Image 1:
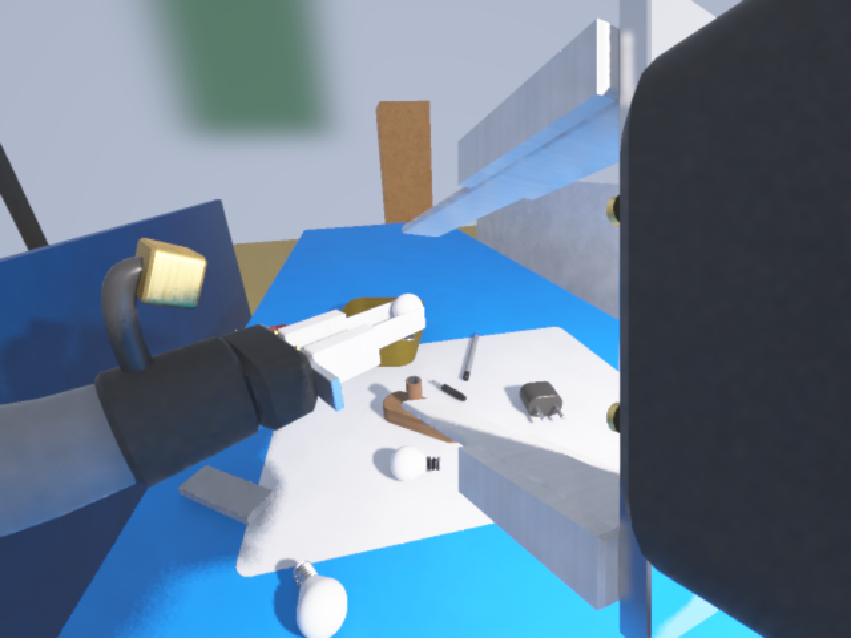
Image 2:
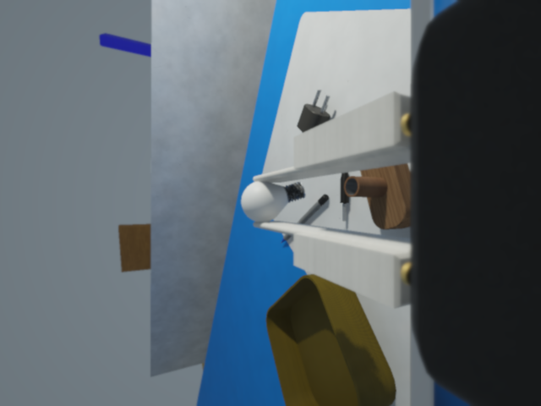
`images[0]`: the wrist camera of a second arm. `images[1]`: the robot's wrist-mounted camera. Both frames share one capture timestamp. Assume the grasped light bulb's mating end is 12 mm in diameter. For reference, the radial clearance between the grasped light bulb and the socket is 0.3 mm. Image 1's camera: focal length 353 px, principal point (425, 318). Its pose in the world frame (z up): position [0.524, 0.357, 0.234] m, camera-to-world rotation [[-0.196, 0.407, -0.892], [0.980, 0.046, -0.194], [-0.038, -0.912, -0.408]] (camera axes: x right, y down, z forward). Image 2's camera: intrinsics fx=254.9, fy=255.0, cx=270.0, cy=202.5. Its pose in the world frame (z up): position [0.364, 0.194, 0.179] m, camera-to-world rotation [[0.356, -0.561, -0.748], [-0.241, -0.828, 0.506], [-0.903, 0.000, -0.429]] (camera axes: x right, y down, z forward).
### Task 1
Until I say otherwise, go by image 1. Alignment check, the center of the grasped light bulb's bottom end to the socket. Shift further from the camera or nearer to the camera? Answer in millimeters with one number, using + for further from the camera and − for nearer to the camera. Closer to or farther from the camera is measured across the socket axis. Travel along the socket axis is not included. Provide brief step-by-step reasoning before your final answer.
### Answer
Image 1: leading end at (408, 339), socket at (413, 380)
Image 2: leading end at (302, 189), socket at (351, 186)
Let g be the gap along the axis, d the offset away from image 1's camera, and s the offset to the right in image 1
s ≈ -2.5 mm
In image 1 it looks 36.3 mm out along the axis: 0.83 g + 0.56 d = 36.3
In image 2 it looks 3.1 mm across the axis (down is positive): 0.81 d - 0.58 s = 3.1
Solving: g = 42.4 mm, d = 2.0 mm
Answer: -2.0

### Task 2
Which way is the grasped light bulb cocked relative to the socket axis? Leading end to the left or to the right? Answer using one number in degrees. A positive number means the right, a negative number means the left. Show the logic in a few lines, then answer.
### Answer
Leading end at (408, 339)
30 mm back along its center line: (407, 306)
If it were straight, that would be at (405, 308)
The difference has a component of 1.9 px to the right
At about 1.14 px/mm, that's 1.9 / 1.14 = 1.7 mm
Its back end leans asin(1.7 / 30) = 3° that way, so its leading end points to the left
Answer: -3

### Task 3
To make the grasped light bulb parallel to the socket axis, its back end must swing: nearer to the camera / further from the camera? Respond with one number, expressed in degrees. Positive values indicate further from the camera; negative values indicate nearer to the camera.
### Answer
-25

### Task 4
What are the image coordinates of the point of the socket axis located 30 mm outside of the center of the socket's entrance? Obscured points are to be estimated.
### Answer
(411, 352)

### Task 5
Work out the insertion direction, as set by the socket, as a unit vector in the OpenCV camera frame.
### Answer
[0.04, 0.91, 0.41]

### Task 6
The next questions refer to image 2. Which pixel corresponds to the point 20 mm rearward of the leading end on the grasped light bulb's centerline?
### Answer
(273, 198)

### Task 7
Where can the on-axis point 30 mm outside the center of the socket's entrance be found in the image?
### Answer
(317, 185)

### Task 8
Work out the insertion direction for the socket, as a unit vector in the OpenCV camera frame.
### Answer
[0.90, 0.00, 0.43]

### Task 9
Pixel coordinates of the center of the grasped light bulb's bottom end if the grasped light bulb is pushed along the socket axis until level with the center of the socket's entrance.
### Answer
(351, 190)

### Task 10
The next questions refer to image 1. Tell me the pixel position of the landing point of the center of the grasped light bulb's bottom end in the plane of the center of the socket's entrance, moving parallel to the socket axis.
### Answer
(410, 379)
